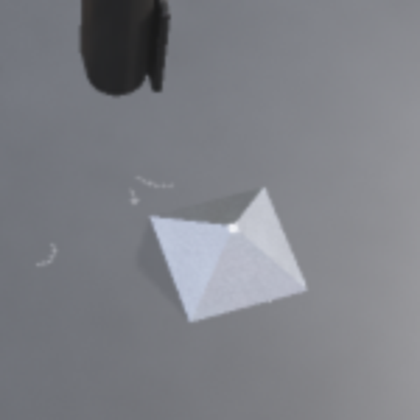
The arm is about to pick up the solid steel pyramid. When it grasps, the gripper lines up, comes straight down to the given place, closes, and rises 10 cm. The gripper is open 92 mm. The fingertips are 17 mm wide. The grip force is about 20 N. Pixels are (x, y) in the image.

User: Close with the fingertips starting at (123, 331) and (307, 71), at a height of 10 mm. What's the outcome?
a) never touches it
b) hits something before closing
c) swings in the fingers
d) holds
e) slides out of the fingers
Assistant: e
